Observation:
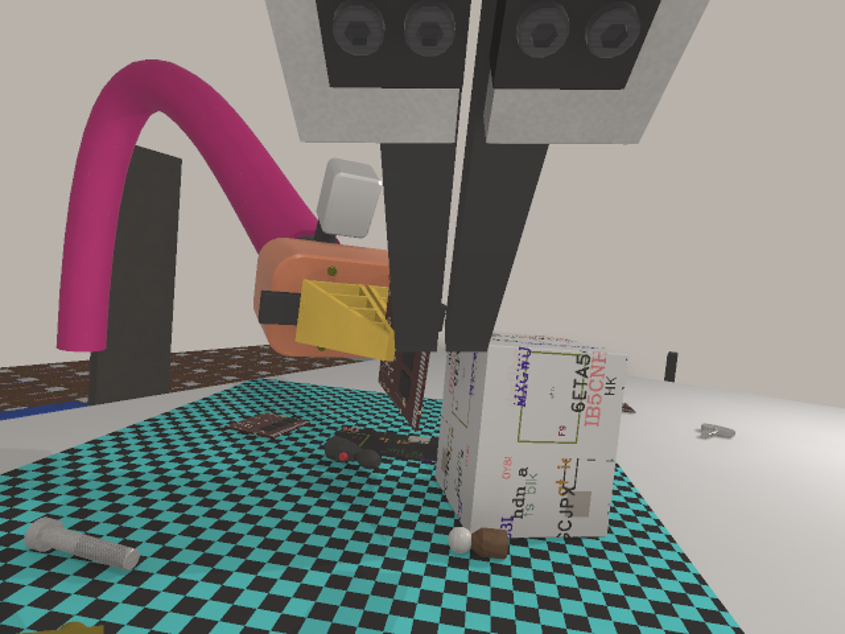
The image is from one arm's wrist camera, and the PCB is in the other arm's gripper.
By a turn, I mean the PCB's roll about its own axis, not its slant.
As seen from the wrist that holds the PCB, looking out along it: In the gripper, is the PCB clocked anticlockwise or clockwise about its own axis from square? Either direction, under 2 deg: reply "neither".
Clockwise
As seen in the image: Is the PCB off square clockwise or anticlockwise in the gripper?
Anticlockwise
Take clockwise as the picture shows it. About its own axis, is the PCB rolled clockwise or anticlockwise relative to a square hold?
Anticlockwise
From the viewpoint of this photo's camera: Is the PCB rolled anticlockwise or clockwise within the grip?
Anticlockwise
